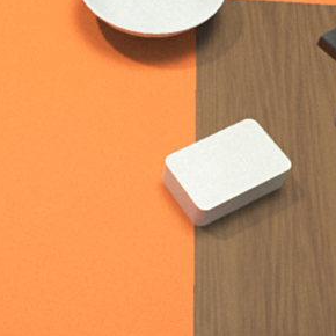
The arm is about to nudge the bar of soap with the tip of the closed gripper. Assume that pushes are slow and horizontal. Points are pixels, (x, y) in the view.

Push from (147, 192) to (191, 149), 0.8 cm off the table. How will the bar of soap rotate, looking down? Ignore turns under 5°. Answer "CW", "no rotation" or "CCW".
CW
